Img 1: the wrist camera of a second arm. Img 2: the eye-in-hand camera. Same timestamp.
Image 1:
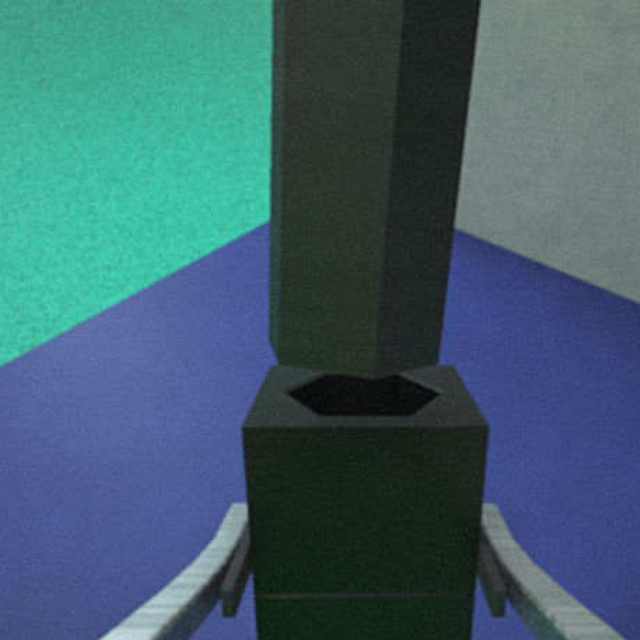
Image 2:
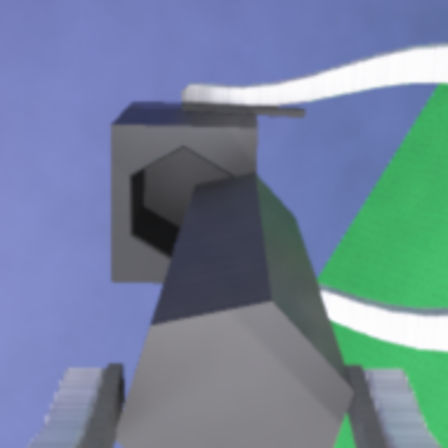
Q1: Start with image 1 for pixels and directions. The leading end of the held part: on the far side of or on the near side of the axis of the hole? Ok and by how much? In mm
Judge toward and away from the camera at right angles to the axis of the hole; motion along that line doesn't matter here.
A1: 14.9 mm to the near side
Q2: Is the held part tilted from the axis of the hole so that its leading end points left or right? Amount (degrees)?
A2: 4° left
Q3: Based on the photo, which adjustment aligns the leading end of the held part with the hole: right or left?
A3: right
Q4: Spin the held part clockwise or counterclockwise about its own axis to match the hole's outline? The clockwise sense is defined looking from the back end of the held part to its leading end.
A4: counterclockwise
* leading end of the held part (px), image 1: (350, 351)
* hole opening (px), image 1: (363, 391)
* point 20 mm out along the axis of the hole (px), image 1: (364, 297)
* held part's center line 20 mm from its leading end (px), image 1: (357, 237)
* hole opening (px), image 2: (183, 206)
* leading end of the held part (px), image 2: (235, 229)
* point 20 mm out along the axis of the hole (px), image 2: (178, 224)
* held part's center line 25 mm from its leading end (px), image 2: (235, 248)
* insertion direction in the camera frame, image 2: [0.03, -0.23, 0.97]
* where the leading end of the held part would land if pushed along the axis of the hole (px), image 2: (236, 218)
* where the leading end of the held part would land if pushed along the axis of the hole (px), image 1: (350, 416)
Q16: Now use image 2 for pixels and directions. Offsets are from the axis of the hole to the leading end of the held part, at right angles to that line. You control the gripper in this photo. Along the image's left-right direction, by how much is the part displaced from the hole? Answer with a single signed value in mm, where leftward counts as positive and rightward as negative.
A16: -14.8 mm
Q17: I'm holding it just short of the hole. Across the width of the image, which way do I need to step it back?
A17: To the left.
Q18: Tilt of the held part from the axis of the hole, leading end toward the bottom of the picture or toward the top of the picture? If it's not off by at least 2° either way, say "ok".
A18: down
